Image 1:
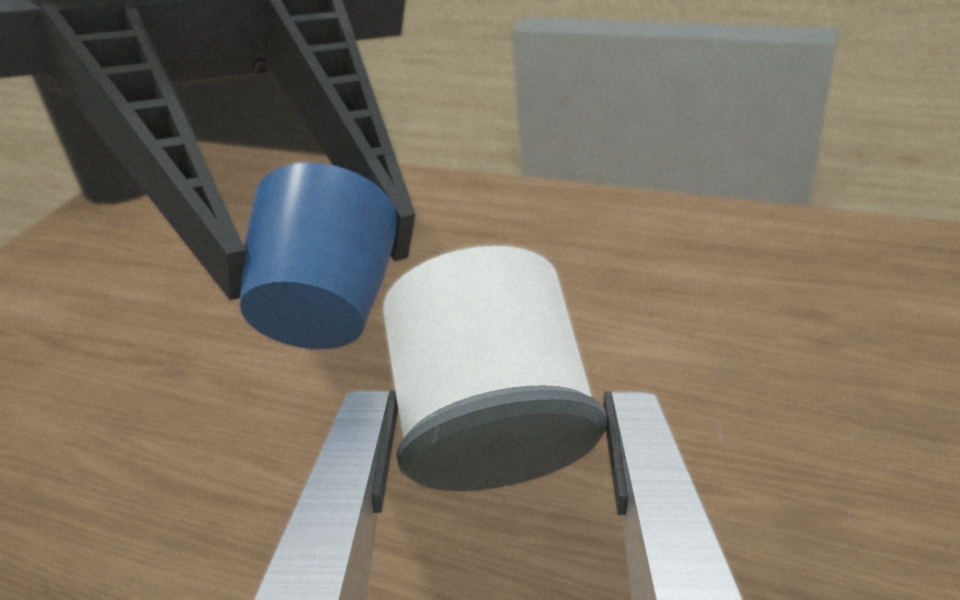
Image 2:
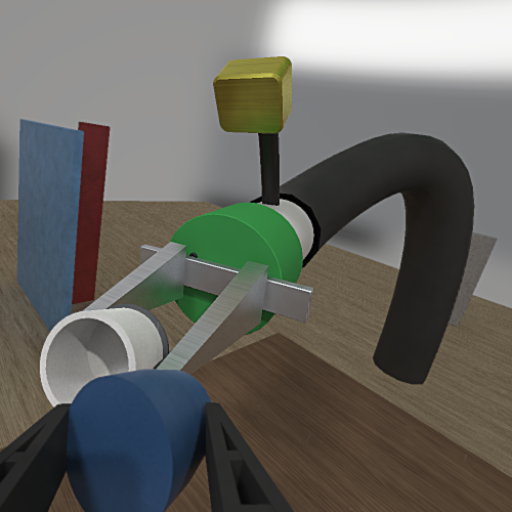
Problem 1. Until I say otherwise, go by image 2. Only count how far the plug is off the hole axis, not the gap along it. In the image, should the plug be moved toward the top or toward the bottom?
Top
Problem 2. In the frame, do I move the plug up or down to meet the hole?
up
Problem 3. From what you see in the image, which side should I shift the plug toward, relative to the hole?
The left
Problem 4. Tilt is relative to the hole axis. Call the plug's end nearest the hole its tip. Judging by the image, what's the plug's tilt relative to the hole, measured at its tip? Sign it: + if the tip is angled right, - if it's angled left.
15.7°
